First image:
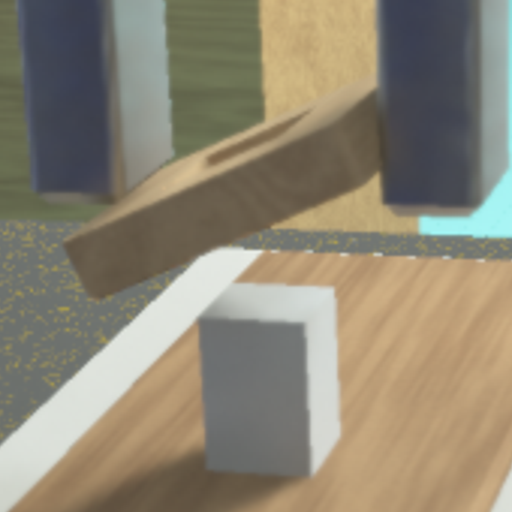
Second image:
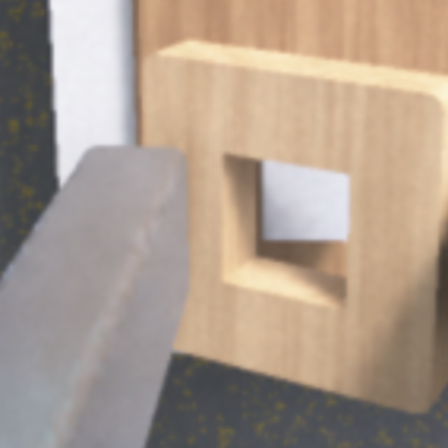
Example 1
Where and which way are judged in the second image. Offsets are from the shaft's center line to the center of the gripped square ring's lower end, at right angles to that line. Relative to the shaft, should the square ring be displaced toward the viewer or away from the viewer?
Away from the viewer
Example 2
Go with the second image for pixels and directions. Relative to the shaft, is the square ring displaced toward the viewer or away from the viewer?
Toward the viewer
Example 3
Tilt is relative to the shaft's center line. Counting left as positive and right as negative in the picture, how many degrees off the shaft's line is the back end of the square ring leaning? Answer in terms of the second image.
24.7°
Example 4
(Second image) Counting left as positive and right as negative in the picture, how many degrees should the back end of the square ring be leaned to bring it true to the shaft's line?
-24.7°
